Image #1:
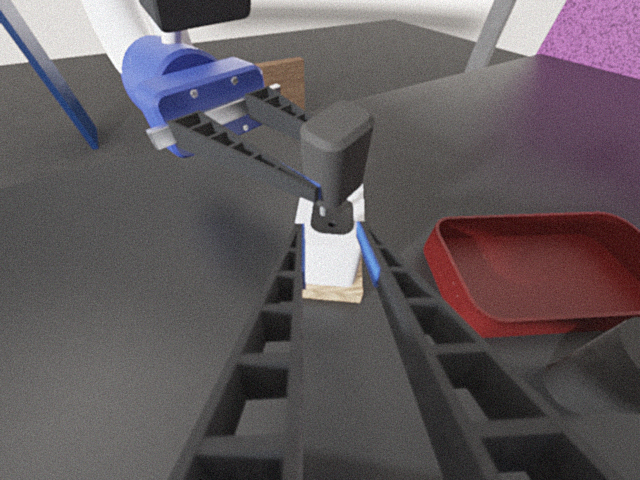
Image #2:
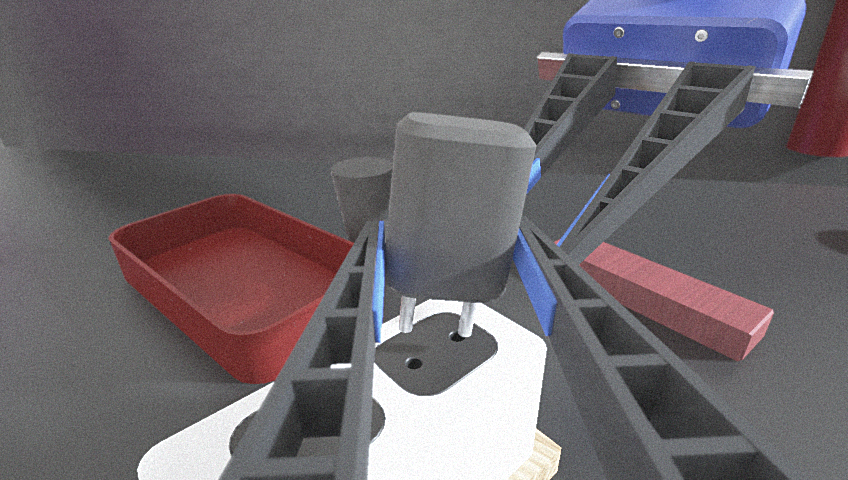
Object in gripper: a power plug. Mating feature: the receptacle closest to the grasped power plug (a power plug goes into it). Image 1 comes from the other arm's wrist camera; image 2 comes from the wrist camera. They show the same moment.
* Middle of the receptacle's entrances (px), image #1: (332,214)
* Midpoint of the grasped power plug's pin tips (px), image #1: (332,205)
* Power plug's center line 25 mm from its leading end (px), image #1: (334,180)
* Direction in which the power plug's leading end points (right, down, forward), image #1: [0.02, 0.51, 0.86]
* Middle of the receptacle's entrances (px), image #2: (436,349)
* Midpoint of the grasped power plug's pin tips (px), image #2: (434,332)
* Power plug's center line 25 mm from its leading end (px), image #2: (445,261)
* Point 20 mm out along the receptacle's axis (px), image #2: (435,298)
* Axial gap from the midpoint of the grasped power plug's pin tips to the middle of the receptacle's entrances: 8 mm
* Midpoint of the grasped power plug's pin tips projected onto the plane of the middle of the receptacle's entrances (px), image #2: (435,350)
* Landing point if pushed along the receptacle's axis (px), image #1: (332,213)

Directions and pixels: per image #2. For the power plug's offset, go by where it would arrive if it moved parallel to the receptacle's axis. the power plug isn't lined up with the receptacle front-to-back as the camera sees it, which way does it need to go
back, away from the camera

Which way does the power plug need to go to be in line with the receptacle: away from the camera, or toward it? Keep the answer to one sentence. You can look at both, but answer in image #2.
It needs to go away from the camera.

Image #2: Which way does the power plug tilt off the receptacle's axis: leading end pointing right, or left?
Left

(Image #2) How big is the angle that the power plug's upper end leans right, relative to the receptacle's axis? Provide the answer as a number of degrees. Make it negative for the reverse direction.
8

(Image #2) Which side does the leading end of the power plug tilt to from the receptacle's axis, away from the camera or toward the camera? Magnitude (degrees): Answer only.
Toward, 6°

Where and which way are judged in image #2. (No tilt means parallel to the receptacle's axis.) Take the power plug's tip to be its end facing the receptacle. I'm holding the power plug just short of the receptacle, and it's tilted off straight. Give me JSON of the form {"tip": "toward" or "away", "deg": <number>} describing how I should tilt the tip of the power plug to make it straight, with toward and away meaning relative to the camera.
{"tip": "away", "deg": 6}

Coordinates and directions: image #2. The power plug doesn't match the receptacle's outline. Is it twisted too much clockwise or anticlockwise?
clockwise

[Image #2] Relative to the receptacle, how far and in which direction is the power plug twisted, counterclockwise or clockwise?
It's twisted 38° clockwise.
